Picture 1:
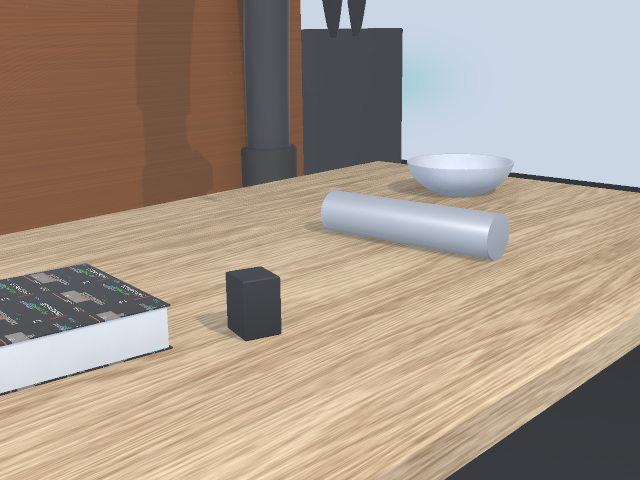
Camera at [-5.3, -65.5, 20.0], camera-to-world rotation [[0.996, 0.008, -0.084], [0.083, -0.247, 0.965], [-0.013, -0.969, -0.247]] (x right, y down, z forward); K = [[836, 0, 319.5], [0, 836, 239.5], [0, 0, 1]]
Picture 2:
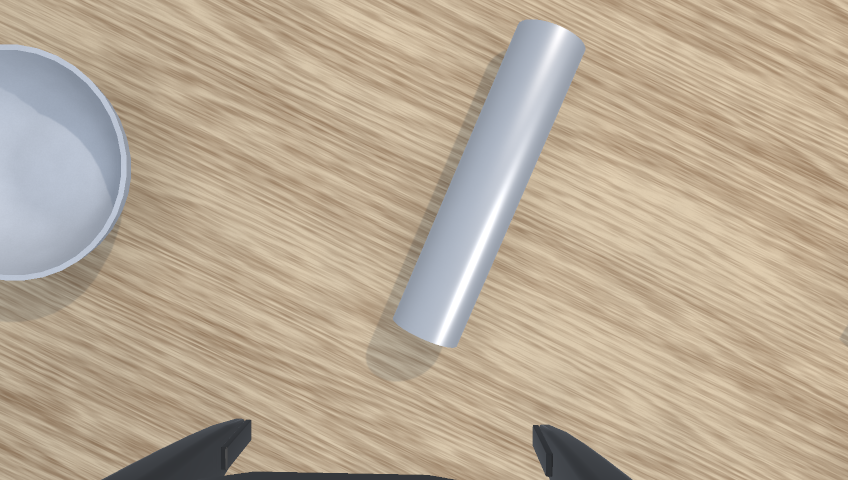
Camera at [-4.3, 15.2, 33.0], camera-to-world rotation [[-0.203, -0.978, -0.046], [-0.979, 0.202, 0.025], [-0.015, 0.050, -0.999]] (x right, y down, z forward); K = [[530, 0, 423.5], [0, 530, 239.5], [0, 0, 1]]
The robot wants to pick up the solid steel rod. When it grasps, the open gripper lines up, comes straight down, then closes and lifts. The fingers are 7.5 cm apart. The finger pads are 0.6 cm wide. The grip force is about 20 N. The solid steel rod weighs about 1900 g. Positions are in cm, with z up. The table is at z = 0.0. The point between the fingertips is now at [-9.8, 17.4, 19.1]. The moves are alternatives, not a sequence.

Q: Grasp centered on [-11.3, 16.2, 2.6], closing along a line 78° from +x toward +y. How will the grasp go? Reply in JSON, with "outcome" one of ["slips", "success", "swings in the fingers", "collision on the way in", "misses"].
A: {"outcome": "slips"}

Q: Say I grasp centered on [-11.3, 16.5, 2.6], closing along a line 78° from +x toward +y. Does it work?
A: No.
